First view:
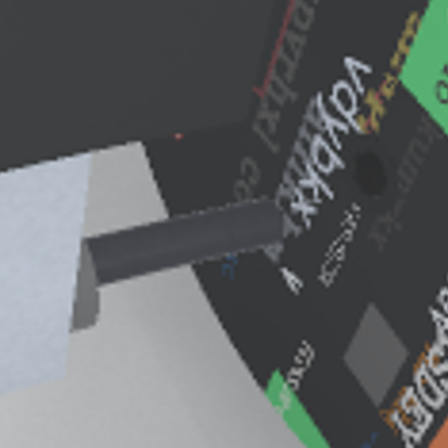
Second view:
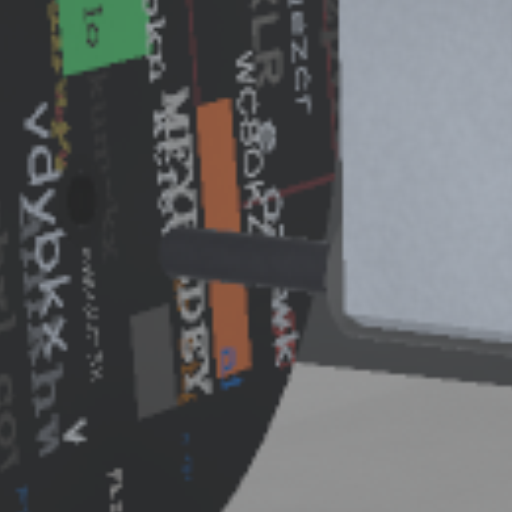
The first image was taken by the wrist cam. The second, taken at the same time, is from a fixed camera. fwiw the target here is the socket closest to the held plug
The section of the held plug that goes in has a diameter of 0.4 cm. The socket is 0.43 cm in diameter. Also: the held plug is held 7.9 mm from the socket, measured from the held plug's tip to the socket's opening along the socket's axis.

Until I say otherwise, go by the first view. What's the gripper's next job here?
Tilt the held plug's back end 6° nearer to the camera, pivoting on its tip. Shift the held plug 2.0 mm toward the top of the picture and 3.3 mm nearer to the camera. Then slide it straight in.
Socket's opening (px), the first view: [369, 173]
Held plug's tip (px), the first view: [277, 219]
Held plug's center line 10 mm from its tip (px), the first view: [166, 244]
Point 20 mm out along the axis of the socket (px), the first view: [161, 223]
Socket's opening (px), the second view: [81, 199]
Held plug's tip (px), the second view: [169, 250]
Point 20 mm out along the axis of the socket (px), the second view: [304, 201]
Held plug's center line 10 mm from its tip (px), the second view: [275, 262]
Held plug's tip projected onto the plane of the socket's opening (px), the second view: [82, 249]
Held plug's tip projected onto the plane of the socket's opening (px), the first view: [353, 201]
